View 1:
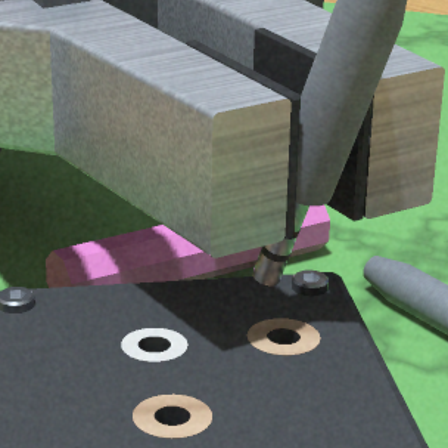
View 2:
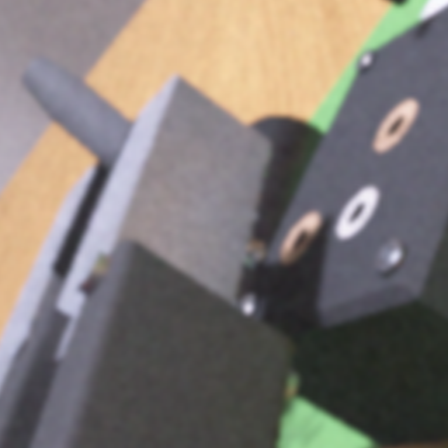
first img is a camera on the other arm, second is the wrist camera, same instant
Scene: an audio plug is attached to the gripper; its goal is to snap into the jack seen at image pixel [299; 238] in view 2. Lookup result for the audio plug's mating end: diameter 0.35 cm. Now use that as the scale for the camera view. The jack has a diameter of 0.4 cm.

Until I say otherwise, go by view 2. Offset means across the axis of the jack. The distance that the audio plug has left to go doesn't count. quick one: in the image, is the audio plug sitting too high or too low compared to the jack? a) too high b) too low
b
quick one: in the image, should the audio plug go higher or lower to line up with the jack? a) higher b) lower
a
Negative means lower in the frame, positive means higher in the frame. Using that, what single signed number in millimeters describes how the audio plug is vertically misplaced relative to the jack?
-6 mm
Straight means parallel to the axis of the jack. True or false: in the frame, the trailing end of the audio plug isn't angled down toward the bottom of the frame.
True
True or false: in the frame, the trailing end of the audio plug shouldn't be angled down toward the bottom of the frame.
False
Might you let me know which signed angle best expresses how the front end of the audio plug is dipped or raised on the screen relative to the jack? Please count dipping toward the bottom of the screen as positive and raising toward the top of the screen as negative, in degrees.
+4°
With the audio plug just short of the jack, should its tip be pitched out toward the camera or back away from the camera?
Back away from the camera
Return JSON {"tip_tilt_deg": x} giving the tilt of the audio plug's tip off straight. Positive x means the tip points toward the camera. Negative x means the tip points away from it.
{"tip_tilt_deg": 17}
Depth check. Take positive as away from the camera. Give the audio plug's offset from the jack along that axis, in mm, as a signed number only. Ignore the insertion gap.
-4
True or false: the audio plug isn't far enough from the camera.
True
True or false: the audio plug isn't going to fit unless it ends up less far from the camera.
False
